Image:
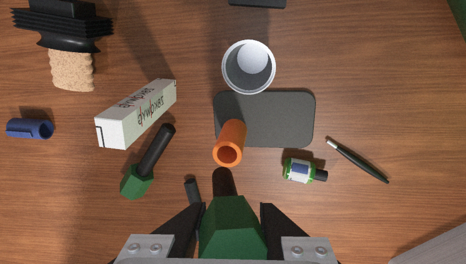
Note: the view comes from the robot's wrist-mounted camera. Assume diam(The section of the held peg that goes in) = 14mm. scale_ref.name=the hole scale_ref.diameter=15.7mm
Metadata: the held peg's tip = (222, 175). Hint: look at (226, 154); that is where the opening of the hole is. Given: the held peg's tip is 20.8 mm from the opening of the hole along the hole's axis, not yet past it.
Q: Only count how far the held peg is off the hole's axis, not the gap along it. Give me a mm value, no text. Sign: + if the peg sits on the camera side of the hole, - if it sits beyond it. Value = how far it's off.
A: -4
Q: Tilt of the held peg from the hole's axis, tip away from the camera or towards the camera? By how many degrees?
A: away, 18.5°
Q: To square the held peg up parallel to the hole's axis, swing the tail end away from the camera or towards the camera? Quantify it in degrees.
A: away, 18.5°
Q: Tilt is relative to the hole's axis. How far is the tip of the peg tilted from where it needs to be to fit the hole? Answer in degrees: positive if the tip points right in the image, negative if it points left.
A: -8.5°
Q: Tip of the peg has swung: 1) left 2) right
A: 1
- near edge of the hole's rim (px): (229, 146)
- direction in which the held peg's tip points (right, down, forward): [-0.09, -0.17, 0.98]
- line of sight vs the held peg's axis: 19.4°
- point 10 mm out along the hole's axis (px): (224, 161)
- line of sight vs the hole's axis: 31.5°
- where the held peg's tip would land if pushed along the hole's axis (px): (226, 160)
